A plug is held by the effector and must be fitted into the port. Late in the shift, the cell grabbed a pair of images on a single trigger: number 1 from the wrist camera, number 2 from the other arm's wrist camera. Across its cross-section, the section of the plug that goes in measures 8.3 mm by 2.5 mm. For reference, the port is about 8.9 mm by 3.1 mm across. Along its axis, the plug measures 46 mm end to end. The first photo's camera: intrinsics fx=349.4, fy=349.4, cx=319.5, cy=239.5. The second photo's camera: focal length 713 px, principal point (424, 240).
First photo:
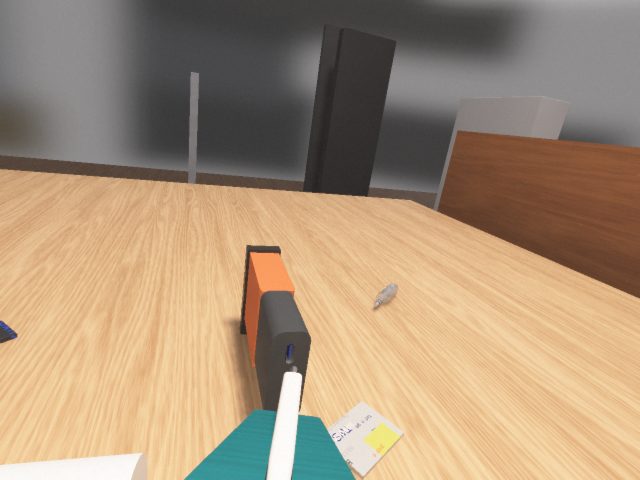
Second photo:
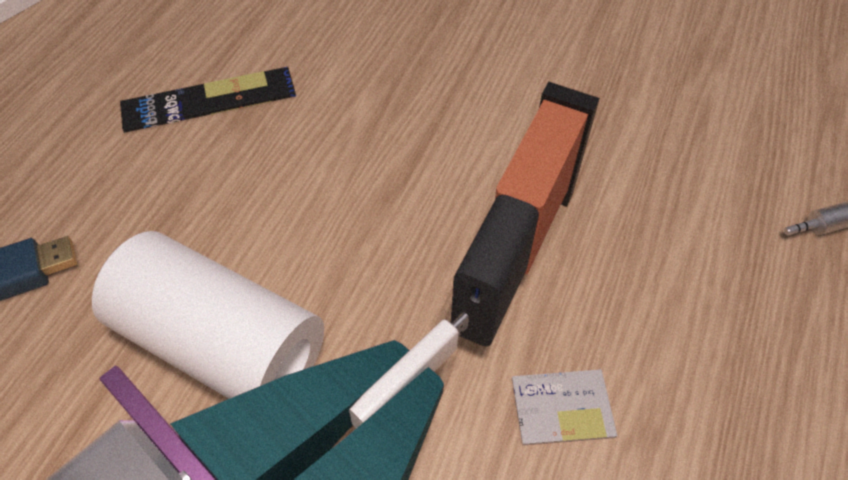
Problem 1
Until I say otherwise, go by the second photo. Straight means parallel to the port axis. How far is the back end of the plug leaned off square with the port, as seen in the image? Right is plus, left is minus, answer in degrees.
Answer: -17.6°

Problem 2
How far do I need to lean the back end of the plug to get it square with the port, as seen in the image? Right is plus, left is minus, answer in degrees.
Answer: 17.6°

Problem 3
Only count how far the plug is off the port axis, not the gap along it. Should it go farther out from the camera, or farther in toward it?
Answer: Farther in toward the camera, 4.1 mm.

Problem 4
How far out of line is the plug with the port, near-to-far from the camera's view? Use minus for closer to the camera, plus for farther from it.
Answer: +4.1 mm
